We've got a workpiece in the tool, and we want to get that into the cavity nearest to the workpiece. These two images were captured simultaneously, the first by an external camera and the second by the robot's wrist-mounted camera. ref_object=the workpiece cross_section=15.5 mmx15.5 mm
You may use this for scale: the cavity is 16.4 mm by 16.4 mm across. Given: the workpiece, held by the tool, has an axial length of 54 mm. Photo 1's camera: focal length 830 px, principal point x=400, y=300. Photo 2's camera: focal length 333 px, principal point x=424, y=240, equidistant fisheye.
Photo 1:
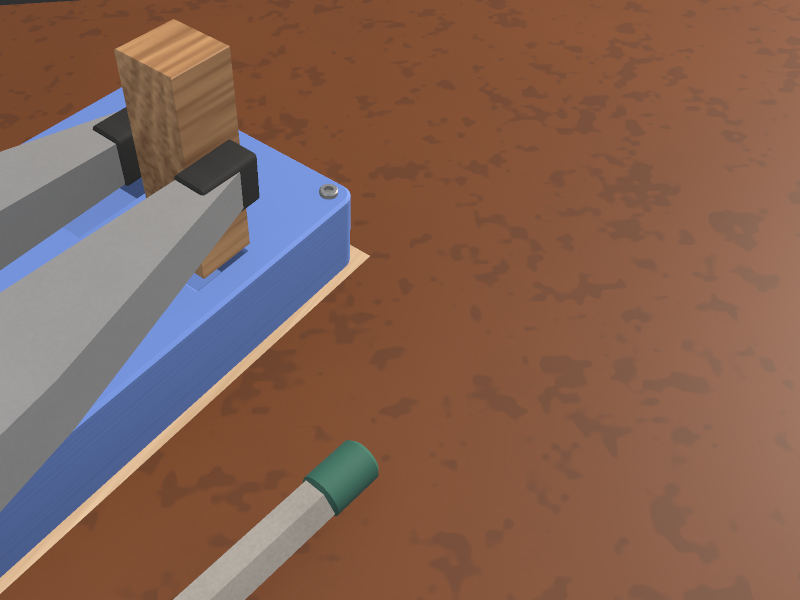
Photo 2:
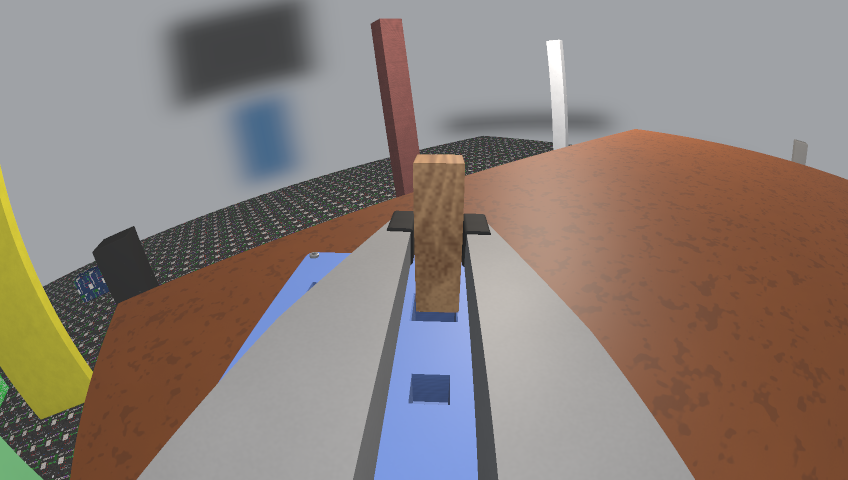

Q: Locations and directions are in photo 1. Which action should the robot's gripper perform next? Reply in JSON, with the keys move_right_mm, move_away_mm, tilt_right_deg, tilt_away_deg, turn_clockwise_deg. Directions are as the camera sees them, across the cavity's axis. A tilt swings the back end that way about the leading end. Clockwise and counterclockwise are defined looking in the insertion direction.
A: {"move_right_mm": -1.9, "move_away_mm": 0.0, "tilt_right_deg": -1, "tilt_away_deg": -1, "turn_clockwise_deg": 0}
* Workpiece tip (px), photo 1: x=204, y=247
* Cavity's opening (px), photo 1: x=197, y=254
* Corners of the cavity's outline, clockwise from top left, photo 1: x=148, y=258, x=197, y=221, x=245, y=251, x=197, y=289
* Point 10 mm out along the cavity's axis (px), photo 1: x=191, y=224
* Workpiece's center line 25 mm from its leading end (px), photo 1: x=191, y=165
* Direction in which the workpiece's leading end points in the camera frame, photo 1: [-0.06, 0.67, 0.74]
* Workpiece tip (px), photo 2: x=437, y=300
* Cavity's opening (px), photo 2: x=434, y=307
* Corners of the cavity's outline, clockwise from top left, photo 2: x=414, y=294, x=455, y=295, x=456, y=321, x=411, y=319
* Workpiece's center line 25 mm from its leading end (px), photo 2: x=438, y=241
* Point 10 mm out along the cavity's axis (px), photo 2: x=434, y=285
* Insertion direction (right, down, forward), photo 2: [0.00, 0.90, 0.43]
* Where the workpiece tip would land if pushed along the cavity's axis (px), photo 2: x=437, y=304
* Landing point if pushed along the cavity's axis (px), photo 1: x=205, y=253
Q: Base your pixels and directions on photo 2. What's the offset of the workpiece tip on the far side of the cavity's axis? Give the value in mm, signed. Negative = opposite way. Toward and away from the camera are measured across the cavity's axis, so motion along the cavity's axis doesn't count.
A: 1.5
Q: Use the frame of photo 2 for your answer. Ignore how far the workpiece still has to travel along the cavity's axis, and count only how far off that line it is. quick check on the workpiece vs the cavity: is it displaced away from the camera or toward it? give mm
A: away from the camera, 1.5 mm
